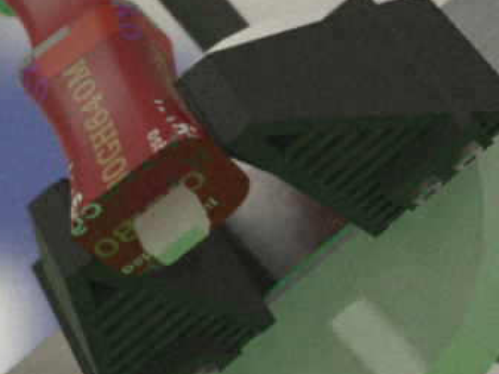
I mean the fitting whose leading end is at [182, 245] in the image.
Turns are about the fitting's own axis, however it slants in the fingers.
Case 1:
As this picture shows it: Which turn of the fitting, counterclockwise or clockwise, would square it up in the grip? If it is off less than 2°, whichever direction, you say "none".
Counterclockwise

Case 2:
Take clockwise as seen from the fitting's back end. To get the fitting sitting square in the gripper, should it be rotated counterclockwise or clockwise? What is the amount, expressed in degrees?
5° clockwise
